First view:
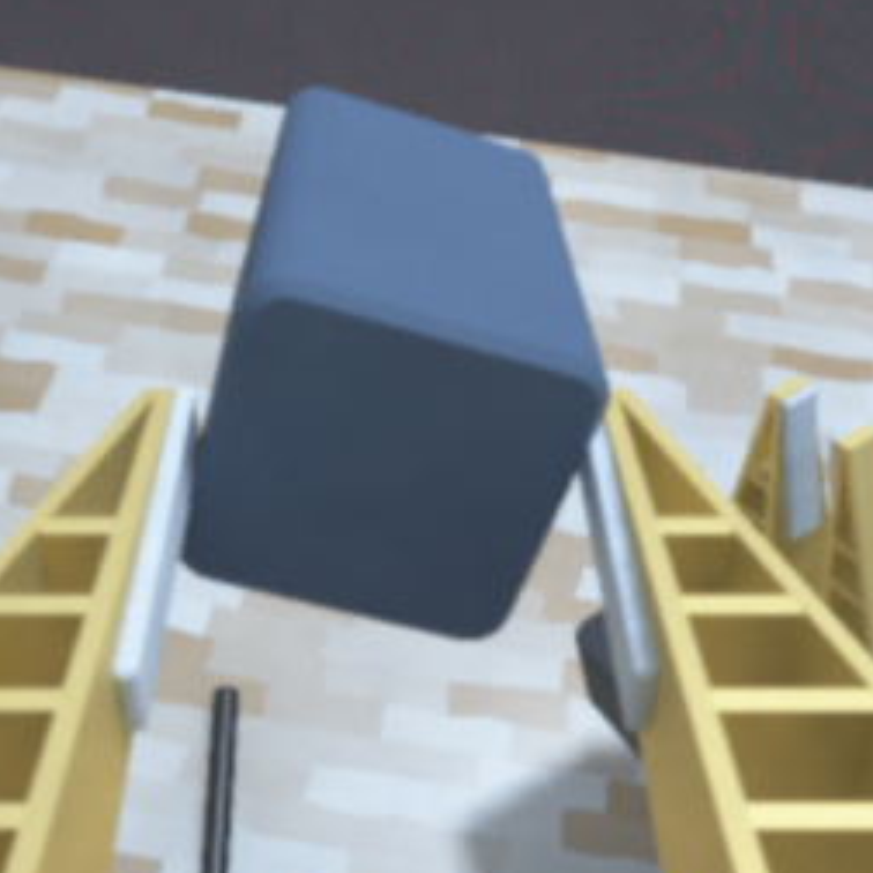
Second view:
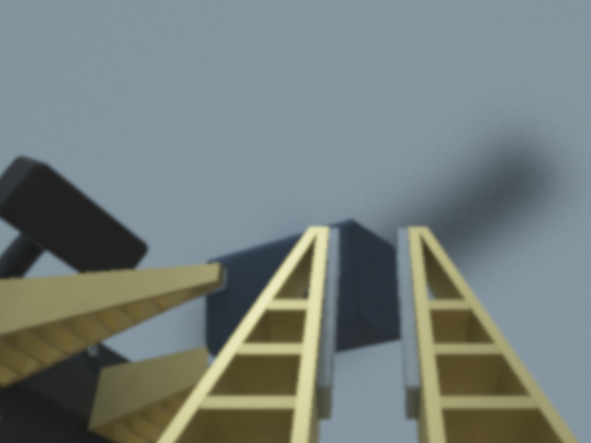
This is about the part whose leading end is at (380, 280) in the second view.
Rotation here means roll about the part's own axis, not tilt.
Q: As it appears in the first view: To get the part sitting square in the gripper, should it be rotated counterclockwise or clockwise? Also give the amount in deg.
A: Counterclockwise, 17°
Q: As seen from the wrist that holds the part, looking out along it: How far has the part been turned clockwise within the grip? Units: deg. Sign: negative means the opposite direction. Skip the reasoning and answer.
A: 17
